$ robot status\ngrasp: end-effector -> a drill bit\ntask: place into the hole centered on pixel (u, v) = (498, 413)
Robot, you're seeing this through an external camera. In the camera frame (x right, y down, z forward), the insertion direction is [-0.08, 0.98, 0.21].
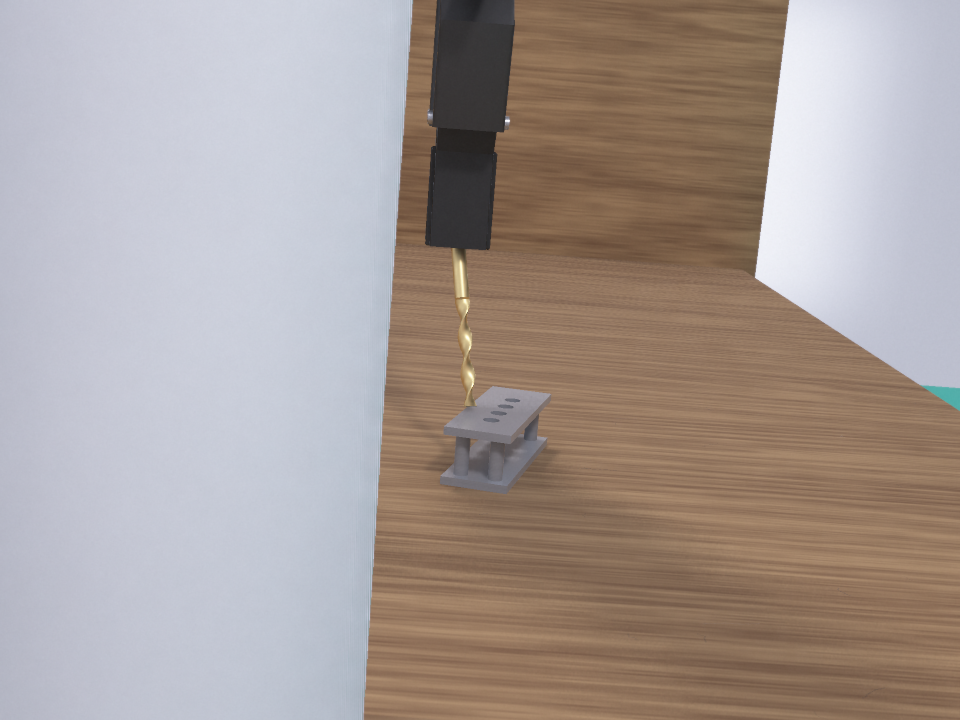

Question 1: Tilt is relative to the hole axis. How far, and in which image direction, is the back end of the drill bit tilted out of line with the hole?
9° to the left
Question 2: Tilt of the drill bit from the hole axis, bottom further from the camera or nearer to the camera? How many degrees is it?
20° nearer
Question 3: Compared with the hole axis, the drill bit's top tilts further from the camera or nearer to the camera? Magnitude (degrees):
20° further
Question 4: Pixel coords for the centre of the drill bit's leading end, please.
(470, 406)
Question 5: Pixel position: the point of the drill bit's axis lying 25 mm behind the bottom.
(464, 335)
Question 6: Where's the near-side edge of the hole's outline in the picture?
(498, 415)
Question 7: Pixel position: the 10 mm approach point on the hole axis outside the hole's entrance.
(500, 385)
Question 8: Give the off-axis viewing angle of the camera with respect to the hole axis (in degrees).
76
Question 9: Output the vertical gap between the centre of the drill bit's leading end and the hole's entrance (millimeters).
1.9
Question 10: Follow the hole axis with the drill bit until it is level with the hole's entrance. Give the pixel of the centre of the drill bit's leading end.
(469, 411)
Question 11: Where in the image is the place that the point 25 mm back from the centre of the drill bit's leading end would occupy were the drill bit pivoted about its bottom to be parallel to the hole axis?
(475, 336)
